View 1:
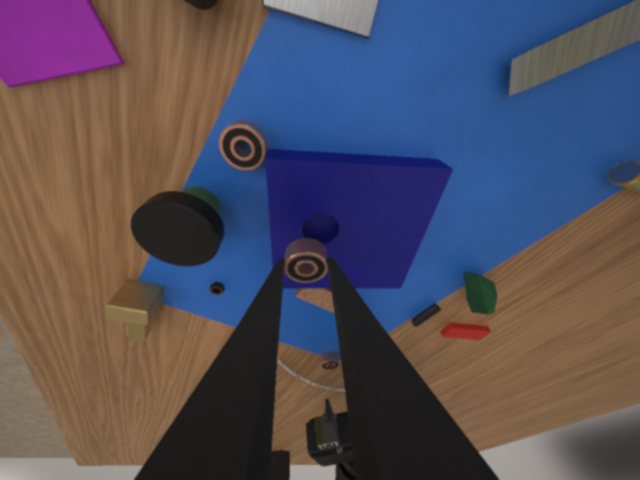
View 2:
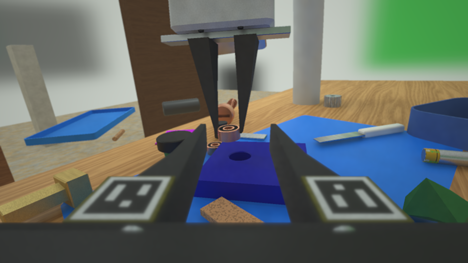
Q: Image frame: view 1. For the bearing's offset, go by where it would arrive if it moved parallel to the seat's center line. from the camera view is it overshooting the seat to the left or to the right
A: to the left
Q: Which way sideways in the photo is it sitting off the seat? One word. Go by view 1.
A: left
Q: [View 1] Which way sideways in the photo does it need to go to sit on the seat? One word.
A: right
